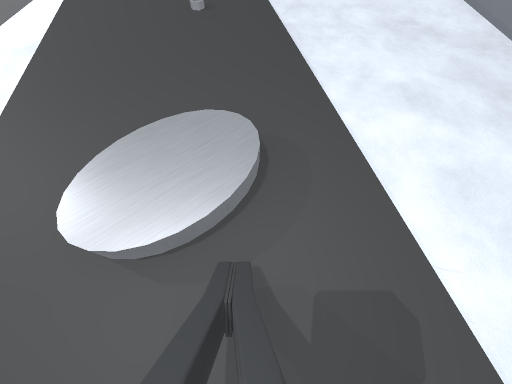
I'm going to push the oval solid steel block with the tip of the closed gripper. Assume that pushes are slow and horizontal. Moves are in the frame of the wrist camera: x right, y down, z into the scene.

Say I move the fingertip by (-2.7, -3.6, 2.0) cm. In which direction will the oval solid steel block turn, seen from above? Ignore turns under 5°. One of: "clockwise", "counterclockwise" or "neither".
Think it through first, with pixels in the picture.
The push goes from (234, 276) to (192, 201).
In the picture, it goes mostly up.
The center of mass is at (174, 174).
The push's line passes through the center of mass.
Pushing up, through the center of mass, slides it with almost no turn.
Answer: neither

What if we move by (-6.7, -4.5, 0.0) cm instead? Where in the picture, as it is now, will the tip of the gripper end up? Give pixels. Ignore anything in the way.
(101, 185)

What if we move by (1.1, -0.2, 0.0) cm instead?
(256, 271)

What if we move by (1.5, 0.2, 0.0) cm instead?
(265, 279)
